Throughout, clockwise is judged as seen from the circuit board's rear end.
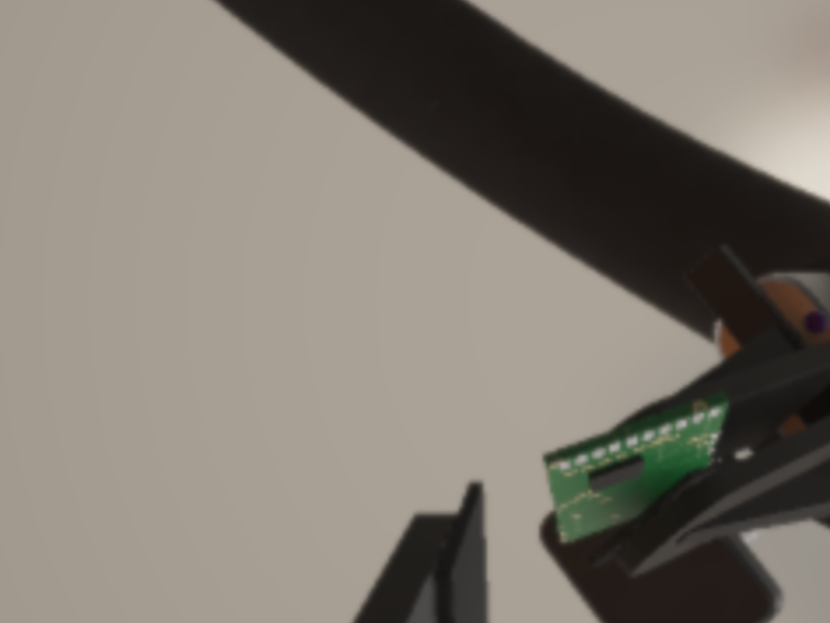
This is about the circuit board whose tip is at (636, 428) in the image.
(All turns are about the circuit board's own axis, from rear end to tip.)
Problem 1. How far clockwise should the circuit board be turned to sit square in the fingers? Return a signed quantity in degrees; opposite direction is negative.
17
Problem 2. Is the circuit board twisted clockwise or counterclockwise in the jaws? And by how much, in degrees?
Counterclockwise, 17 deg
